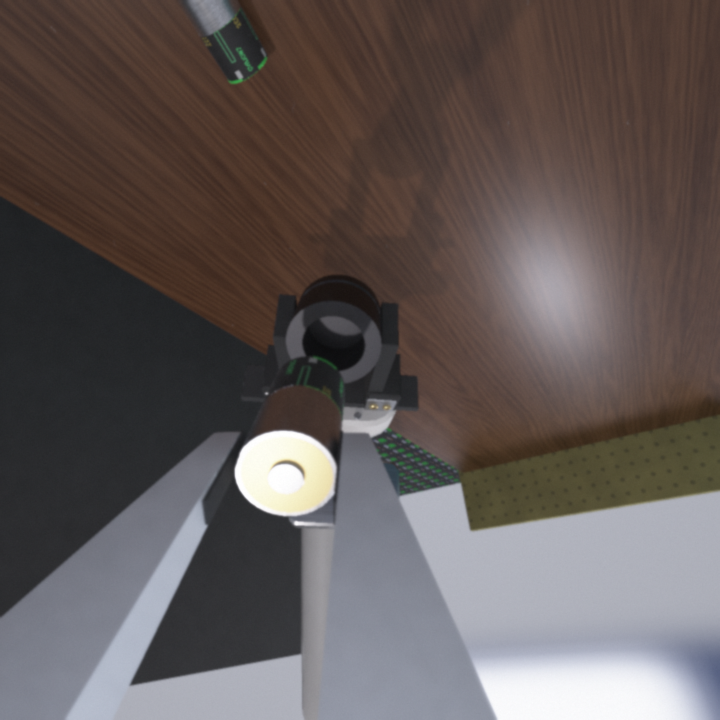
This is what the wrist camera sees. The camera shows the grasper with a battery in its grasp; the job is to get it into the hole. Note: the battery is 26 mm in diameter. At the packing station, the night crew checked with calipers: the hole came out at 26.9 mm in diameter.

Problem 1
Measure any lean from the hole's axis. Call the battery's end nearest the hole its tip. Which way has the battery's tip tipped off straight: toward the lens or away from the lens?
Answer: Away from the lens, by 10°.
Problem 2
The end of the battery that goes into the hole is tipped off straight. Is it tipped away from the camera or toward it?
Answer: away
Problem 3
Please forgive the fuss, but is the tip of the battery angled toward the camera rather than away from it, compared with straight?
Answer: No
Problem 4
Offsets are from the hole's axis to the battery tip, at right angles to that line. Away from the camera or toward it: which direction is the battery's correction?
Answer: Toward the camera.
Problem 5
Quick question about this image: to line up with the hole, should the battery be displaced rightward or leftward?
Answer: It should be displaced rightward.
